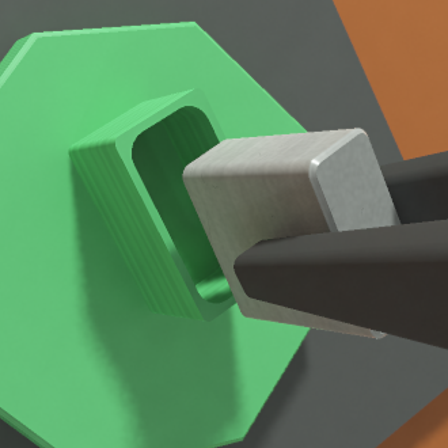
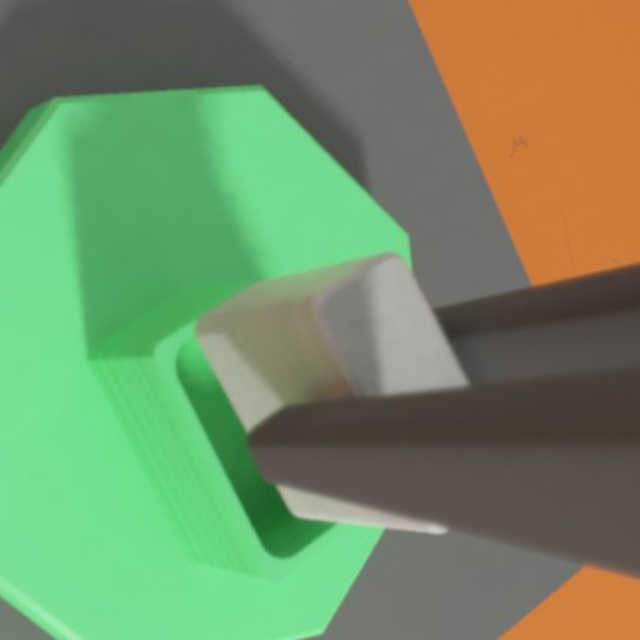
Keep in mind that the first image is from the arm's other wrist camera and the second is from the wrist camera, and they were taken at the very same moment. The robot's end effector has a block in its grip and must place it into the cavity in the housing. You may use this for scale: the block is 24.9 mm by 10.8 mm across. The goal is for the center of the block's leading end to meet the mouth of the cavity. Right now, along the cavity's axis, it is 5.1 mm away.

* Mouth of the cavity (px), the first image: (203, 205)
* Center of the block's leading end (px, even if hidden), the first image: (235, 229)
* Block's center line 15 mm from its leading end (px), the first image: (315, 232)
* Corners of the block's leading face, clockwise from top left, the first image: (180, 173), (227, 140), (287, 282), (243, 316)
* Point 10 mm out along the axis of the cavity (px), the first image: (244, 203)
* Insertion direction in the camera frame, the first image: [-0.35, -0.01, 0.94]
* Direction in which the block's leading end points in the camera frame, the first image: [-0.46, -0.04, 0.89]
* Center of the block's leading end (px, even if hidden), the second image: (279, 399)
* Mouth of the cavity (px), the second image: (267, 431)
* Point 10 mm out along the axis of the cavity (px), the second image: (324, 433)
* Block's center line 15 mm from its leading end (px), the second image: (359, 395)
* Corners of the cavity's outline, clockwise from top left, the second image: (164, 353), (260, 290), (363, 504), (274, 571)
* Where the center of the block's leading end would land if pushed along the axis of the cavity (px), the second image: (251, 399)
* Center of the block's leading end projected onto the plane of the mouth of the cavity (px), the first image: (215, 229)
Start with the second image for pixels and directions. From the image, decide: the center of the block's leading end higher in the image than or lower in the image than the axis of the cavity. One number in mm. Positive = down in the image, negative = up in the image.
-3.5
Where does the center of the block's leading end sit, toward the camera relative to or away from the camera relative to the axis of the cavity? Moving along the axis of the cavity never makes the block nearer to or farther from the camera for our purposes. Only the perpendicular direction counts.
Toward
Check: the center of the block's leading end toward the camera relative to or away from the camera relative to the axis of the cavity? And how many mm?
Toward, 2.2 mm
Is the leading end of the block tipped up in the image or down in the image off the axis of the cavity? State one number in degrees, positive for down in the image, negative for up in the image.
2
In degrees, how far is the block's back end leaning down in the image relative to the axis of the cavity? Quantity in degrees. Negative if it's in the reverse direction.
-2
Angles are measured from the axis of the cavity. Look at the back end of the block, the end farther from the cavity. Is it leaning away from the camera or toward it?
Toward it
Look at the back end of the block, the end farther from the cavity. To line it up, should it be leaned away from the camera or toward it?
Away
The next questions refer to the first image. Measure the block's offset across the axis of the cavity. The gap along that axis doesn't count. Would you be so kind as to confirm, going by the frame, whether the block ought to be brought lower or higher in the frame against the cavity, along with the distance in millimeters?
Higher, 3.6 mm
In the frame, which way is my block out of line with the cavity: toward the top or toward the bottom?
bottom
